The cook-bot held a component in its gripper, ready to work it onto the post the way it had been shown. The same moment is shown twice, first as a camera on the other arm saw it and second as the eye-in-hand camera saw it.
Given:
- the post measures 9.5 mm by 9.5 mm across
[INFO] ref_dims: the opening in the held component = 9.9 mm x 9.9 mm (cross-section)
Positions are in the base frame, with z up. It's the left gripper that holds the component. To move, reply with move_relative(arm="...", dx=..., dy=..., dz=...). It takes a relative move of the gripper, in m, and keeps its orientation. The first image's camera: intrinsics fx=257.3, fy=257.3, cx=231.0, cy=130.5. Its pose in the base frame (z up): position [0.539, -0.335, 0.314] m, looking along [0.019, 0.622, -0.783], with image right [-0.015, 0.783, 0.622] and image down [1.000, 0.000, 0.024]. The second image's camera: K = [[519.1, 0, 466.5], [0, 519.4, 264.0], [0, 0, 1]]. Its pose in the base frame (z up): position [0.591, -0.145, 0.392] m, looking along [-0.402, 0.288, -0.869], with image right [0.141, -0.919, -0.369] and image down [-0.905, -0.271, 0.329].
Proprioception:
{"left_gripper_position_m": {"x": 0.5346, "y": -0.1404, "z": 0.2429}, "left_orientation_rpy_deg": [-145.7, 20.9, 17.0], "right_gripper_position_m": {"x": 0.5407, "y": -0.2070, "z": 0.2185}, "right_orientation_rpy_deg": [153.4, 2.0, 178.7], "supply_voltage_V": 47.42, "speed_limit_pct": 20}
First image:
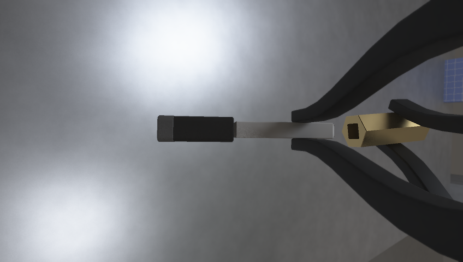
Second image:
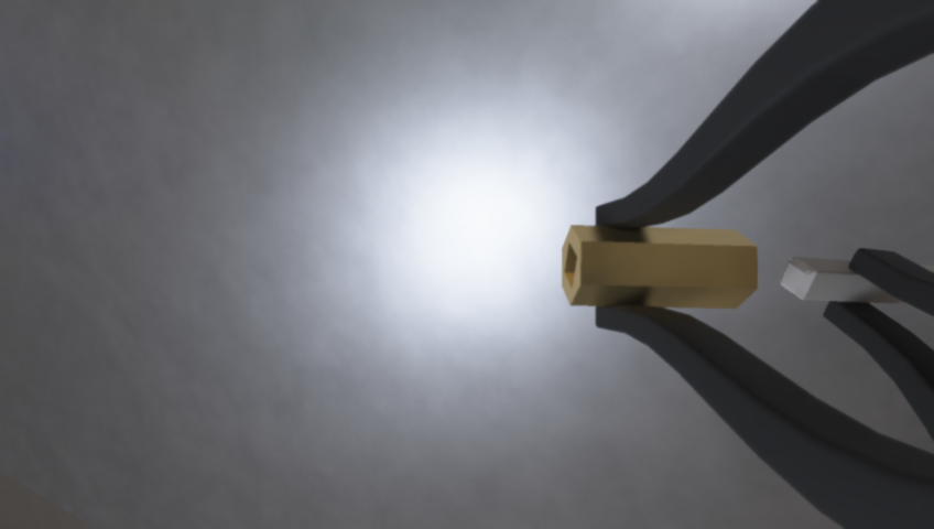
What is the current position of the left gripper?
{"x": 0.5346, "y": -0.1404, "z": 0.2429}
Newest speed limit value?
20%
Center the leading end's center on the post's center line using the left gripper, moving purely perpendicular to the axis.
move_relative(arm="left", dx=-0.0001, dy=-0.0019, dz=0.0030)
